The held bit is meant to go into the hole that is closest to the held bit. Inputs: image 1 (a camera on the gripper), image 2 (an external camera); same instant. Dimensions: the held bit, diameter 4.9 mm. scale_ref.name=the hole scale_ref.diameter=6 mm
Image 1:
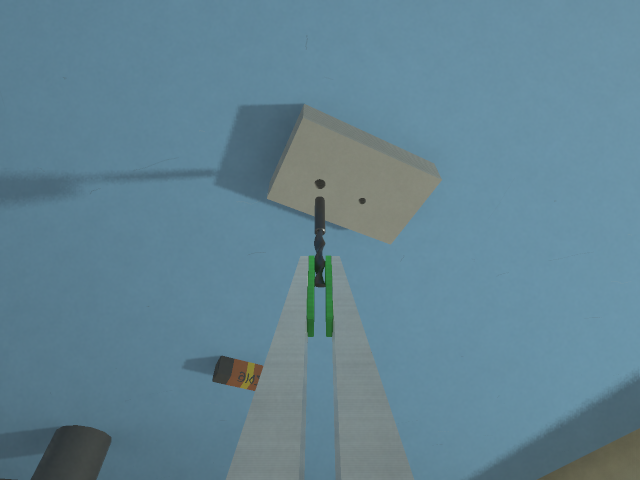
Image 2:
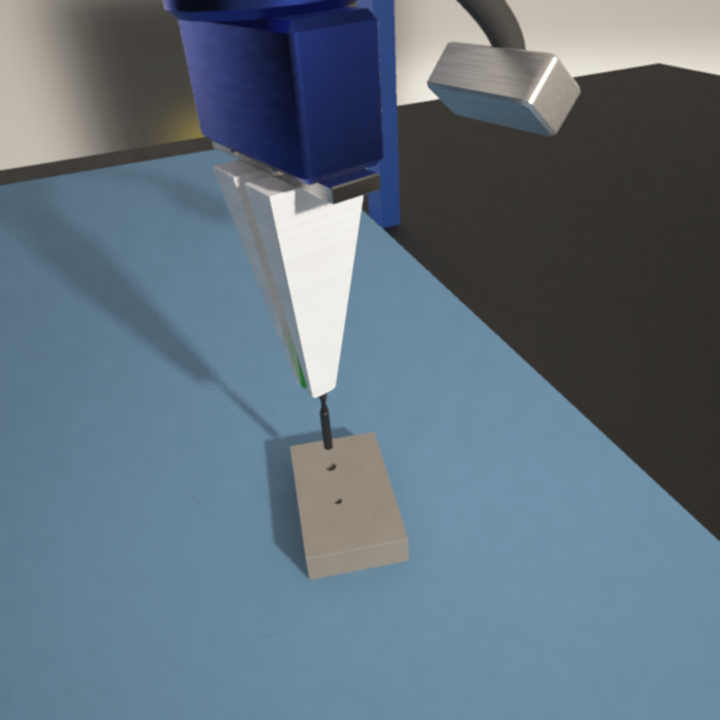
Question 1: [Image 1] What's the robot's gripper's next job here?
It's lined up and straight, so push it straight in.
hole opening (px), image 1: (319, 184)
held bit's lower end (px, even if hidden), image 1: (319, 199)
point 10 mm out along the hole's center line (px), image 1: (319, 195)
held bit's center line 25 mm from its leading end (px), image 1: (319, 232)
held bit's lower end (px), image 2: (328, 447)
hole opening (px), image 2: (330, 466)
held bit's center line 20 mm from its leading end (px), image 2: (325, 418)
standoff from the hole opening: 14.3 mm
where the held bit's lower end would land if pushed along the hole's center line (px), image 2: (330, 466)
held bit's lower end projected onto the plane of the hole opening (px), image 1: (319, 184)
